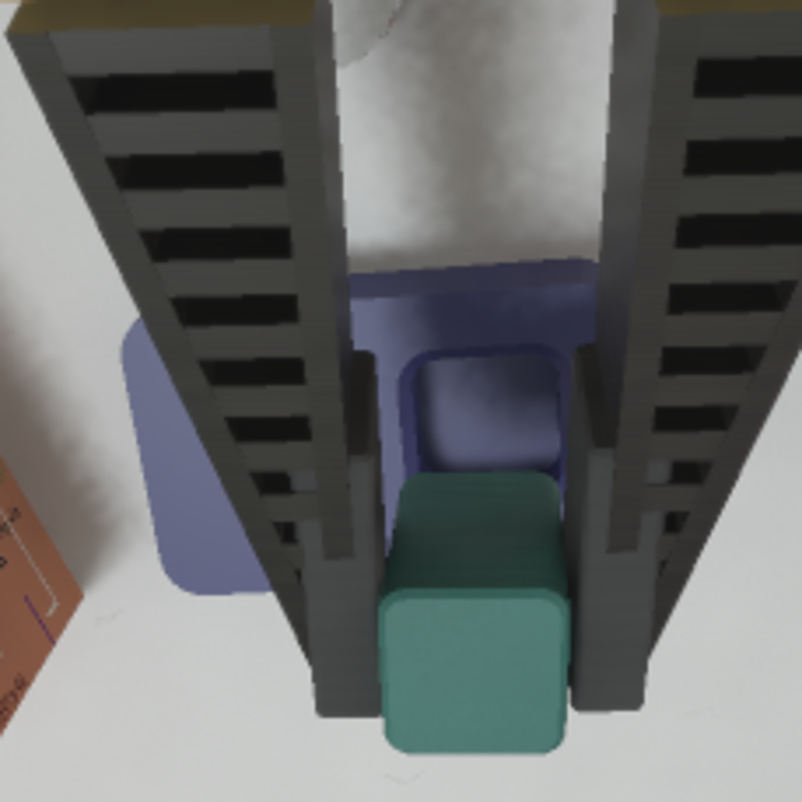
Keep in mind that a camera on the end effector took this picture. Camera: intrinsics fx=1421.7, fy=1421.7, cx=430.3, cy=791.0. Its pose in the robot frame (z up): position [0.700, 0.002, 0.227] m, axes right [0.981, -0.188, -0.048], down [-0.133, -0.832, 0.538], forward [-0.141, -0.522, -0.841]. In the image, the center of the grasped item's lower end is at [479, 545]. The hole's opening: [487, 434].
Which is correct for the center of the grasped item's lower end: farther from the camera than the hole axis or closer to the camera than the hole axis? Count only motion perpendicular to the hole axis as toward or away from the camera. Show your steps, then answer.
Tip at [479, 545], hole at [487, 434]
Gap along the axis ≈ 32.6 mm
Pushed straight in, it lands at [484, 453]
Its miss has a component of 19.9 px farther from the camera
Scale that way ≈ 6.98 px/mm
Offset = 19.9 / 6.98 = 2.9 mm
Answer: farther
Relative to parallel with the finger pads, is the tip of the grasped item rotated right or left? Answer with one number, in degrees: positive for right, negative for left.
3
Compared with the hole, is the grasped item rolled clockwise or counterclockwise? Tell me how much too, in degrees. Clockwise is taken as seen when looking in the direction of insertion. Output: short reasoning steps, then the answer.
Across its tip, its midline runs from [408, 545] to [552, 544]
Matched to the hole, that would run from [408, 549] to [552, 541]
So it's rolled about 3° clockwise
Answer: clockwise, 3°
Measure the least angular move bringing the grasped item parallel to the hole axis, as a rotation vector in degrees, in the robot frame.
[0, 0, 0]
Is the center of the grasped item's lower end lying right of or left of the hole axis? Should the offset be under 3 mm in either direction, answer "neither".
neither
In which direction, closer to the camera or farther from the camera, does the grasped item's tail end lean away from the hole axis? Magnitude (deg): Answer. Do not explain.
0°
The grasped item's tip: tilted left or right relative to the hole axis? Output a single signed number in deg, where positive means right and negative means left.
0
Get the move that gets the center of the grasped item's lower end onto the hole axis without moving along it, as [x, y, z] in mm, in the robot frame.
[1.0, 2.7, 0.0]
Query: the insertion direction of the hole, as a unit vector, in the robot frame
[0.00, 0.00, -1.00]
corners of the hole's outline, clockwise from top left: [408, 365], [558, 355], [563, 499], [421, 507]
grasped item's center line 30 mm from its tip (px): [474, 659]
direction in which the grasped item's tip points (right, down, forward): [0.05, -0.54, 0.84]
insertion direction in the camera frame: [0.05, -0.54, 0.84]
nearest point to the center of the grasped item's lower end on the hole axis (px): [483, 523]
